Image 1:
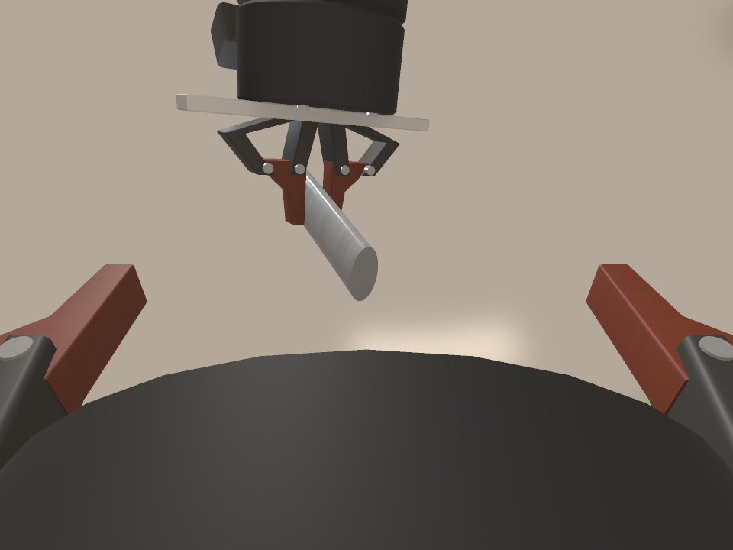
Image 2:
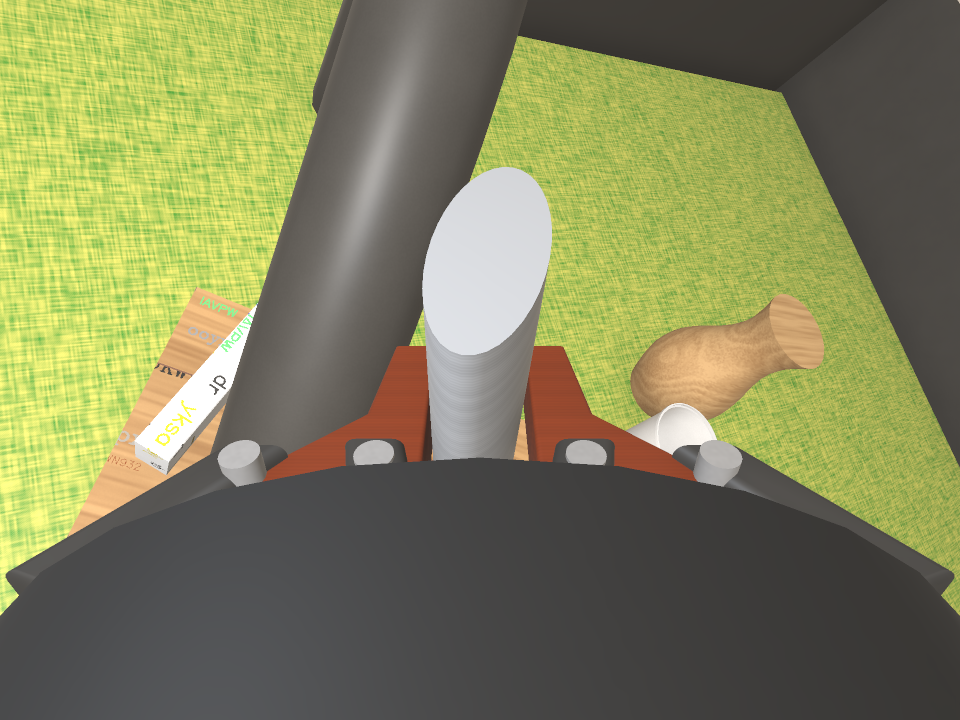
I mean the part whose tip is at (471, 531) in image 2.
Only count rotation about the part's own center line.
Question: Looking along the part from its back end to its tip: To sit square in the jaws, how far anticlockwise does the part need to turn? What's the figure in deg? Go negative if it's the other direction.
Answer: 11.1
